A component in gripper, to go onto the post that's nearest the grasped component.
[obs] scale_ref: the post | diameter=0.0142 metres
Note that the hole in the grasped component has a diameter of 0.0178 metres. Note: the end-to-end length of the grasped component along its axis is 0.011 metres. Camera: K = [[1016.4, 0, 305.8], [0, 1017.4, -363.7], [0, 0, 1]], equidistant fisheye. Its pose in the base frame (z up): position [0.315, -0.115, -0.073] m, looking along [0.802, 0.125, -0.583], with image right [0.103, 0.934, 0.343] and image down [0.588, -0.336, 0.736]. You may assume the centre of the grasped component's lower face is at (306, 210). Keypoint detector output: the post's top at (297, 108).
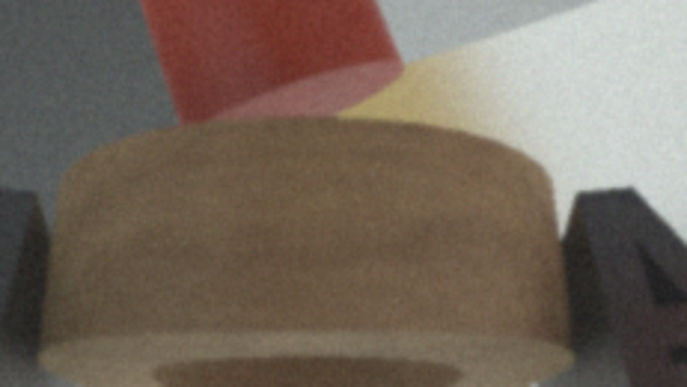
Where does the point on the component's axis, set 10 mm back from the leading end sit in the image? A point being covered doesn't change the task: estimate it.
(306, 363)
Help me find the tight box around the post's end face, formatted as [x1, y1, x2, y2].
[186, 60, 404, 148]
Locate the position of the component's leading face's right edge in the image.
(552, 189)
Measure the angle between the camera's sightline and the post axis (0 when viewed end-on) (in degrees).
79°
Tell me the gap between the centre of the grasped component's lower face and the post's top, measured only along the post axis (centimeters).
0.6 cm
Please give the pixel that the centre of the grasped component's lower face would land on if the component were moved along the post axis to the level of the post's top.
(273, 123)
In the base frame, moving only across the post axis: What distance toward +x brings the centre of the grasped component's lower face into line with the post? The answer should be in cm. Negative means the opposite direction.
-0.2
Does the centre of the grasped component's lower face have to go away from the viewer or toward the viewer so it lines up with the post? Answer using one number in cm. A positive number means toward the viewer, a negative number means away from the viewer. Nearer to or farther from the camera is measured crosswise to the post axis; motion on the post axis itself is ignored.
0.2
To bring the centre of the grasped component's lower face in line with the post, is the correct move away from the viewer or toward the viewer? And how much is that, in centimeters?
toward, 0.2 cm
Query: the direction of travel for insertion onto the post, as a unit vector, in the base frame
[0.00, 0.00, -1.00]
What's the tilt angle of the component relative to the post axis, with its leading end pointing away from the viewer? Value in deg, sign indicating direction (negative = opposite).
15
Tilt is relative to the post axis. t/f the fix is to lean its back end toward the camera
false
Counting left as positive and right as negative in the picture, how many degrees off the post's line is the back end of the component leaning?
19°
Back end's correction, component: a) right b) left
a
